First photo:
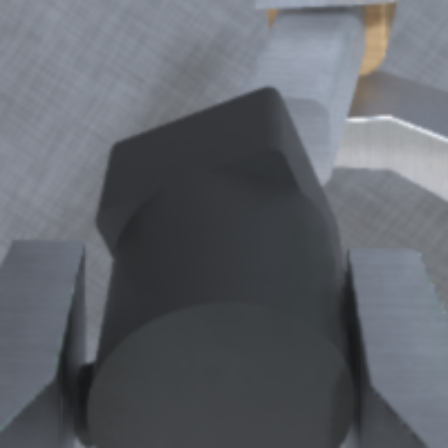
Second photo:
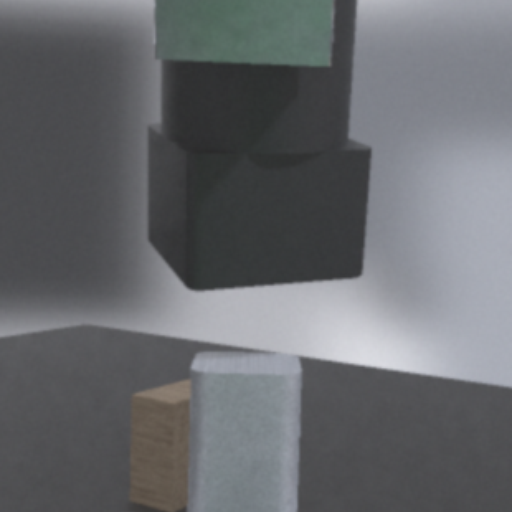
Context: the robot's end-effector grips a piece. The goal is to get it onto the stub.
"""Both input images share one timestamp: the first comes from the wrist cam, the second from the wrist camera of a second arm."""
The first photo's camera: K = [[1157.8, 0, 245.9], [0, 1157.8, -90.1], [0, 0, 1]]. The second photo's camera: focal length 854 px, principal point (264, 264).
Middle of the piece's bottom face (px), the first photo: (225, 188)
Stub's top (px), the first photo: (280, 142)
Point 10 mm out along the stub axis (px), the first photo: (265, 184)
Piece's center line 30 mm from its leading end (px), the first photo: (222, 362)
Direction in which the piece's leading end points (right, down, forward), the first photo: [-0.01, -0.29, 0.96]
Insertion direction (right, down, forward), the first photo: [0.21, -0.30, 0.93]
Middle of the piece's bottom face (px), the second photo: (250, 258)
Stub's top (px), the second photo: (246, 362)
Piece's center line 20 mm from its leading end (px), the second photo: (255, 87)
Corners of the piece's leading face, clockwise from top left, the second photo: (145, 239), (298, 230), (367, 278), (188, 293)
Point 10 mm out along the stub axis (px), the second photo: (249, 275)
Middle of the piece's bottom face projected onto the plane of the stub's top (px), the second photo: (247, 355)
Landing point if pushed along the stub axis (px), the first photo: (246, 139)
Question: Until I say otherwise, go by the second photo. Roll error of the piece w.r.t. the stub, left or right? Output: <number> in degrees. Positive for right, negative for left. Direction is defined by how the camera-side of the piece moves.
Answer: 20
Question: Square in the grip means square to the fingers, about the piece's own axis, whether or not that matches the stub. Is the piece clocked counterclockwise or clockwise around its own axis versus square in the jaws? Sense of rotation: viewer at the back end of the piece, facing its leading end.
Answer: Counterclockwise
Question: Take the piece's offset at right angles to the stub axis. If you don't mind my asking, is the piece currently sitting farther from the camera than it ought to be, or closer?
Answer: farther
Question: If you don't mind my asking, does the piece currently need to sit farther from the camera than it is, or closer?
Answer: closer
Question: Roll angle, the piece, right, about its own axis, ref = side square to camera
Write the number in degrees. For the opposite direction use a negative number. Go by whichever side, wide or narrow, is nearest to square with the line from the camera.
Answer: 20
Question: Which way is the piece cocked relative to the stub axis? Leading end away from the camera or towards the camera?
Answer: Away
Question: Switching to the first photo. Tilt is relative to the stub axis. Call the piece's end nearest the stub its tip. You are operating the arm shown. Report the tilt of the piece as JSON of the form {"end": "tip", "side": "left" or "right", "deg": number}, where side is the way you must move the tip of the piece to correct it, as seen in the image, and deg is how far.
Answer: {"end": "tip", "side": "right", "deg": 12}
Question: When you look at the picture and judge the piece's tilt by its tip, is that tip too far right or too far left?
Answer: The tip is too far left.
